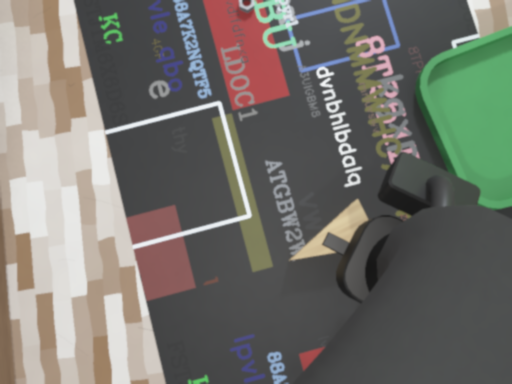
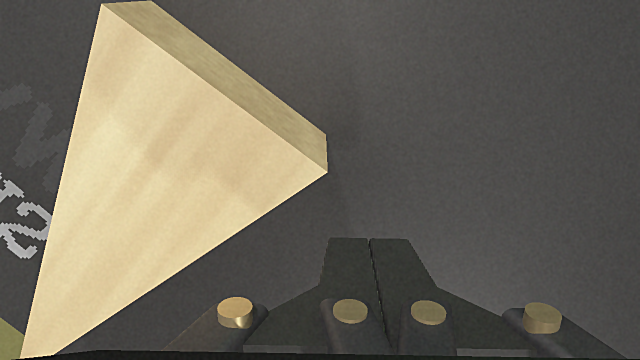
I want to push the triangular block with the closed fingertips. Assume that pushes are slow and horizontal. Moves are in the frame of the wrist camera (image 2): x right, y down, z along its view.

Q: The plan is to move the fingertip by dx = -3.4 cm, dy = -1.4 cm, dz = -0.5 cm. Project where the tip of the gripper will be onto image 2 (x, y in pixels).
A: (178, 191)

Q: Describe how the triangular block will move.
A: It slides, and turns counterclockwise by about 20° (seen from above).

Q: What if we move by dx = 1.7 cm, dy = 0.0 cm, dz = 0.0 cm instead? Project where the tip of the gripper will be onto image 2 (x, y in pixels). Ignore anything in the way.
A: (456, 264)
